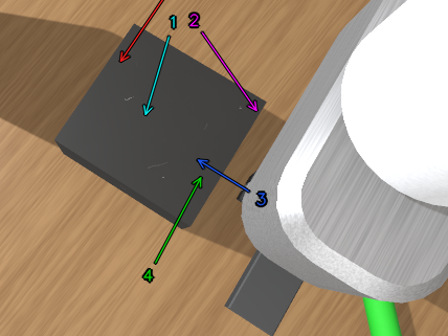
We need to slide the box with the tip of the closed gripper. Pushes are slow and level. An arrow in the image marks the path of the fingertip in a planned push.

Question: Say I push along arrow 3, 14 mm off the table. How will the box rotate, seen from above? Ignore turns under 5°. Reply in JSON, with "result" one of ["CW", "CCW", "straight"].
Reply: {"result": "straight"}
